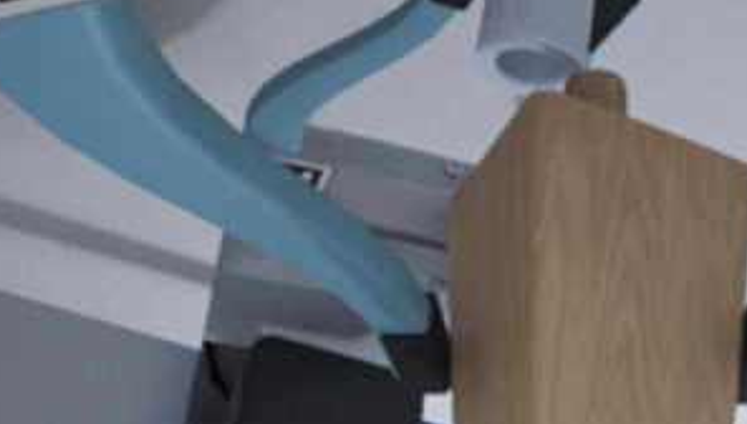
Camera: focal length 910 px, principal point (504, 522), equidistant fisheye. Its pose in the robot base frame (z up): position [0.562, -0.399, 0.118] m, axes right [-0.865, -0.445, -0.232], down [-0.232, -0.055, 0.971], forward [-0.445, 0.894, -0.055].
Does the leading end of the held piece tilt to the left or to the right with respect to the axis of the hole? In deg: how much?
4 deg left
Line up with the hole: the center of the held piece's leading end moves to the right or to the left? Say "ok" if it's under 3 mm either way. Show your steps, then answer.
Leading end at (595, 87), hole at (528, 69)
Gap along the axis ≈ 1.2 mm
Pushed straight in, it lands at (596, 81)
Its miss has a component of 68.6 px to the right
Scale that way ≈ 6.63 px/mm
Offset = 68.6 / 6.63 = 10.3 mm
Answer: Left
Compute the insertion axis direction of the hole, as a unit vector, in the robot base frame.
[0.11, 0.01, -0.99]
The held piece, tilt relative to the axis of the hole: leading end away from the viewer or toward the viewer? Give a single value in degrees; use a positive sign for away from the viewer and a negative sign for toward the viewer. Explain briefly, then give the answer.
If it were straight, the held piece would be seen about 61° from end-on
It's seen about 49° from end-on
Its tail end leans 61 - 49 = 12° toward the viewer, so its leading end points away from the viewer
Answer: 12
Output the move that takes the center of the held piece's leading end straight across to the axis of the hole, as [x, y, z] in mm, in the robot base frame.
[9.6, 3.8, 1.1]
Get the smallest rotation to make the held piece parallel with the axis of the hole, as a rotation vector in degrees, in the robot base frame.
[-13, -2, -1]
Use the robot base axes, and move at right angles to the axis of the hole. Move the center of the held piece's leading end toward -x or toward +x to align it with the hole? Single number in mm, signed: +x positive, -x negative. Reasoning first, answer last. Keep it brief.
Move to the right ≈ -10.3 mm, along [-0.89, -0.45, -0.10]
Move away from the viewer ≈ -0.9 mm, along [-0.44, 0.90, -0.04]
x: -10.3 × -0.89 + -0.9 × -0.44 = 9.6 mm
Answer: 9.6
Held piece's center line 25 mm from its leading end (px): (593, 221)
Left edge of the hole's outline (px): (493, 65)
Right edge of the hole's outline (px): (564, 73)
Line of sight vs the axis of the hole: 61 deg
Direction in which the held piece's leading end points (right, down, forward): [0.06, -0.97, 0.24]
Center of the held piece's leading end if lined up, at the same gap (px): (528, 75)
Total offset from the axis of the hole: 10.4 mm
